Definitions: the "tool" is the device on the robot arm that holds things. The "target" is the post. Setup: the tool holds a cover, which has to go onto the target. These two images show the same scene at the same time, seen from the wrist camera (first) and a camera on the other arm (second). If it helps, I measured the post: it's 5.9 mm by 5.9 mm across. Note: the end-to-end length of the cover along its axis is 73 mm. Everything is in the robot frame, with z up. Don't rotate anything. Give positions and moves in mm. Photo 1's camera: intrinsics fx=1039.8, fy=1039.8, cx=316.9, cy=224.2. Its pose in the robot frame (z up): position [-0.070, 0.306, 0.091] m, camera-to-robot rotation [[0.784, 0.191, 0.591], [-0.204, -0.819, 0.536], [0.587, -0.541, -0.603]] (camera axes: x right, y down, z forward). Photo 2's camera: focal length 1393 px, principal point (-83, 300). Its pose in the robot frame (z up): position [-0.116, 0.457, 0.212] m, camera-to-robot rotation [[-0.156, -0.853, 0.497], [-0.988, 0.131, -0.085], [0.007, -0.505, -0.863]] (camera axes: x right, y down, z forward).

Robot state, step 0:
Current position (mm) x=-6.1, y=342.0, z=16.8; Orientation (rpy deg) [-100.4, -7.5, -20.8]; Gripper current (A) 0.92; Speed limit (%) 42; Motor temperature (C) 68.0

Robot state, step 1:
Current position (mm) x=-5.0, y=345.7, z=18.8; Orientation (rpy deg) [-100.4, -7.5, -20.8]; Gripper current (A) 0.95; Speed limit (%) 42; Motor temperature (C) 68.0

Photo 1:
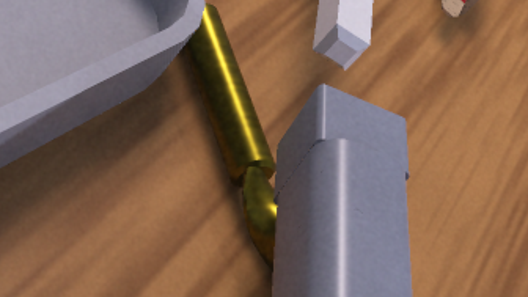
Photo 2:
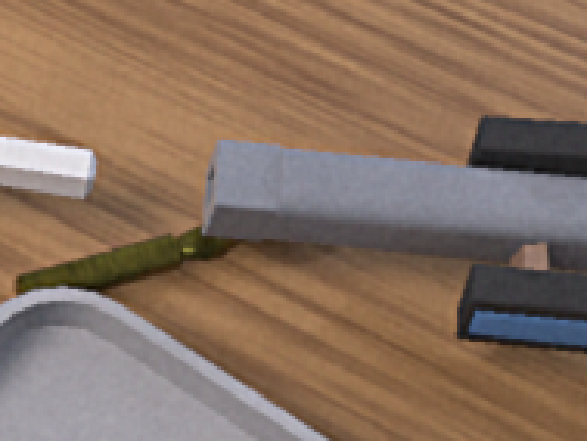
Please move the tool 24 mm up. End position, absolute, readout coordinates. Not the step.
x=-5.0, y=345.7, z=42.8

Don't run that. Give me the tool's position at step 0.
x=-6.1, y=342.0, z=16.8
